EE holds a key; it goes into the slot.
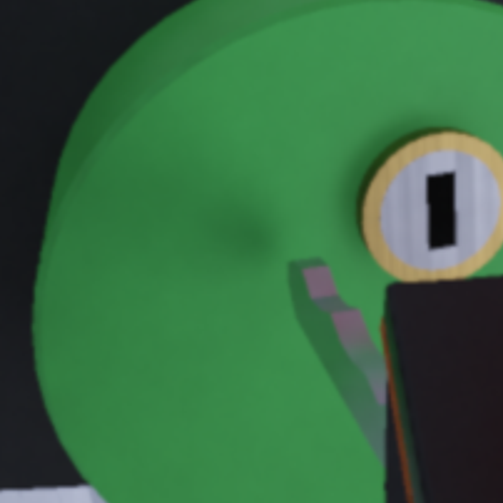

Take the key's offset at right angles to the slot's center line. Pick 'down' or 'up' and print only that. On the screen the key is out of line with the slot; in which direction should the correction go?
up

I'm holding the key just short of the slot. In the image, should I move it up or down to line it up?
up

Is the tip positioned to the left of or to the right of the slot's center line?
left

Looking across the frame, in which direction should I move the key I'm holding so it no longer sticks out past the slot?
To the right.

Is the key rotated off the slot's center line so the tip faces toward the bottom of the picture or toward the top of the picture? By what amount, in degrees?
2 deg up

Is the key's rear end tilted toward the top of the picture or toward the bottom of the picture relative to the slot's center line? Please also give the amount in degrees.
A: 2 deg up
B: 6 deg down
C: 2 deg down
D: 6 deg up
C

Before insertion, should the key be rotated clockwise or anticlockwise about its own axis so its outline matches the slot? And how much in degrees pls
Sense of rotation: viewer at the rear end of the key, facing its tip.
2 deg anticlockwise
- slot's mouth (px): (441, 211)
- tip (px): (300, 270)
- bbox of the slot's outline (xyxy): [425, 170, 456, 251]
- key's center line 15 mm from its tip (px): (340, 332)
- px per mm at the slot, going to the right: 8.3
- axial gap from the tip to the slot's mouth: 2 mm
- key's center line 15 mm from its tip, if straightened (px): (330, 328)
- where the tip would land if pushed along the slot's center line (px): (296, 264)
